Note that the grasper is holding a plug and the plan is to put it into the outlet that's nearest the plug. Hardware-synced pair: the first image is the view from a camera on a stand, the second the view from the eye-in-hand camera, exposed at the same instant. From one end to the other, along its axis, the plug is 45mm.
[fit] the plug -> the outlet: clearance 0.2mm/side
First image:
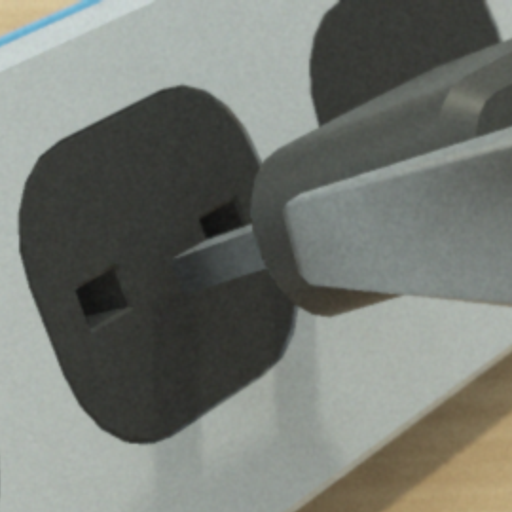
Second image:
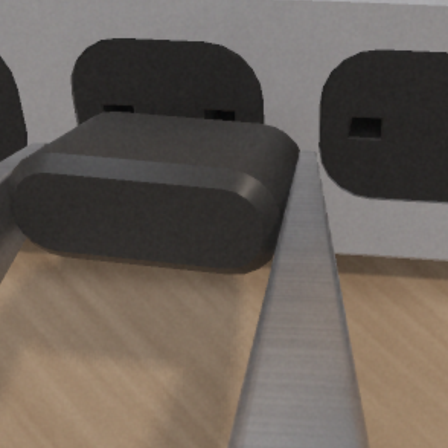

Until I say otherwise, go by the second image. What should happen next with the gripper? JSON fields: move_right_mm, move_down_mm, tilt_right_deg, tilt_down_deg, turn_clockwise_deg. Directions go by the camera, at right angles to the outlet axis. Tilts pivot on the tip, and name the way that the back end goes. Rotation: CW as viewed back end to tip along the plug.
{"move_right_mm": -11.4, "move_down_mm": -1.9, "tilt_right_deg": 2, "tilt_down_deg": 4, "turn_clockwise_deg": -1}
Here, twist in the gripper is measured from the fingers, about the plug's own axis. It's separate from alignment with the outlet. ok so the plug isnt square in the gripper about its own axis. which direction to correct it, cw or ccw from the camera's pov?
ccw
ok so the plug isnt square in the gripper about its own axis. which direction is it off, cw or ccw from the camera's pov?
cw
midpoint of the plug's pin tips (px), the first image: (254, 234)
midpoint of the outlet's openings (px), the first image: (166, 261)
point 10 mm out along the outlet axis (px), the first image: (238, 243)
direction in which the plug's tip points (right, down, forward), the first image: [-0.59, 0.14, 0.79]
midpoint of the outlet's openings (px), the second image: (168, 118)
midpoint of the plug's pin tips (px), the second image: (218, 133)
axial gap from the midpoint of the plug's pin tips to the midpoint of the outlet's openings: 3.1 mm
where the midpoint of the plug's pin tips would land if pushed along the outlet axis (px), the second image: (221, 128)
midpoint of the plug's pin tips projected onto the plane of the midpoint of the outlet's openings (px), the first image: (233, 240)
